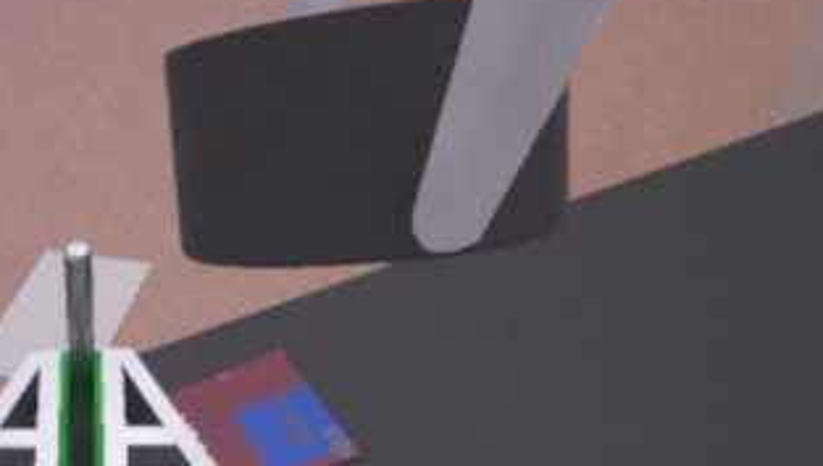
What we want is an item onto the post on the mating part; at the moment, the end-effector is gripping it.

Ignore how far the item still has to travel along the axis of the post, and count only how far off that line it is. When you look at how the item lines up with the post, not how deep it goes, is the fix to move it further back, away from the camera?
Yes

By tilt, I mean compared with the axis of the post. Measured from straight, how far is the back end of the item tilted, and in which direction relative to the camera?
32°, away from the camera

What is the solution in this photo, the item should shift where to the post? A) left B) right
A

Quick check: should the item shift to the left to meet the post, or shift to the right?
It should shift to the left.

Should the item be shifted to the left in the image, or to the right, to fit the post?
It should be shifted to the left.

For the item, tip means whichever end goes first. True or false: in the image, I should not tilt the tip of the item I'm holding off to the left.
False

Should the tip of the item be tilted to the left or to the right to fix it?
The tip should be tilted to the left.
